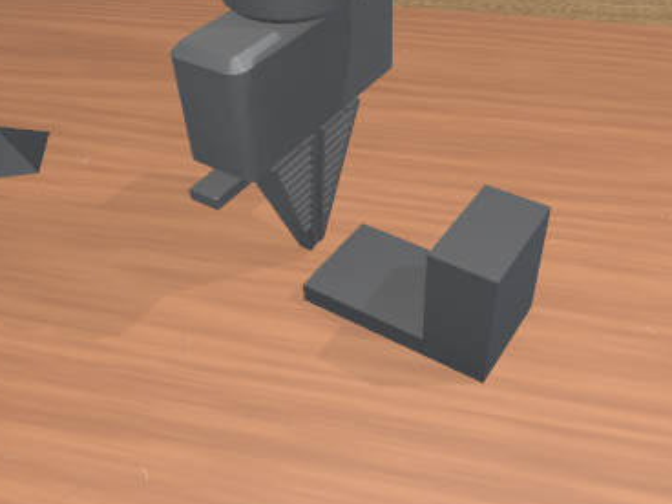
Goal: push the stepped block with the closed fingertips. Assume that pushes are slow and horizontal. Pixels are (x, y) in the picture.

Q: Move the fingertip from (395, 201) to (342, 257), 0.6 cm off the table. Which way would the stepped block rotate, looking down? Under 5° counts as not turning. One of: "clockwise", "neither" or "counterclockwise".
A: counterclockwise
